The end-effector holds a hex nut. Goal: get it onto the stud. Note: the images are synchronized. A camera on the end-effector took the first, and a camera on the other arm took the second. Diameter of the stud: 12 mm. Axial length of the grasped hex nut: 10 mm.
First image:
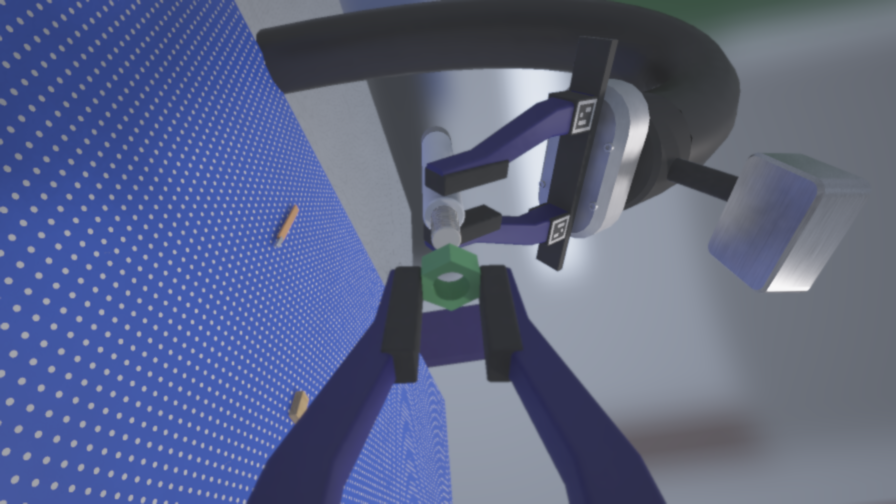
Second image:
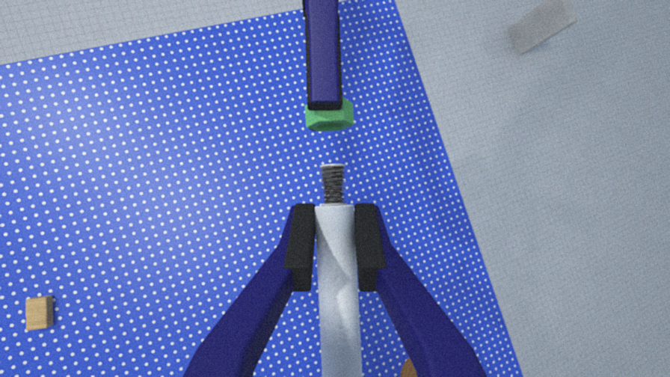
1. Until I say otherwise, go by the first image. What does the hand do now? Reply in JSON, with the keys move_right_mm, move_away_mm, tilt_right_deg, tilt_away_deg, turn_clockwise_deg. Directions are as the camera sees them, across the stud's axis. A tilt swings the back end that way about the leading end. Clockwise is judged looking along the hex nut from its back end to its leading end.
{"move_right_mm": -0.1, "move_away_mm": 0.0, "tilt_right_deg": 1, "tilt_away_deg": -1, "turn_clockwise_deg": 0}
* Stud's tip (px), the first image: (446, 240)
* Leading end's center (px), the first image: (449, 267)
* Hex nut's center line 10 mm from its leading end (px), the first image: (451, 286)
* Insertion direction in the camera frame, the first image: [-0.06, -0.58, 0.82]
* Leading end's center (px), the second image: (330, 126)
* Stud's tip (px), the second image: (332, 165)
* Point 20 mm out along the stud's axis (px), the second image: (330, 122)
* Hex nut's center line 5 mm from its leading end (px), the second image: (329, 115)
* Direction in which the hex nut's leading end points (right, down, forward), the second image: [0.07, 1.00, -0.05]
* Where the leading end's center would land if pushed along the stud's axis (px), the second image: (332, 165)
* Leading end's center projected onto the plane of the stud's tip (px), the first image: (446, 240)
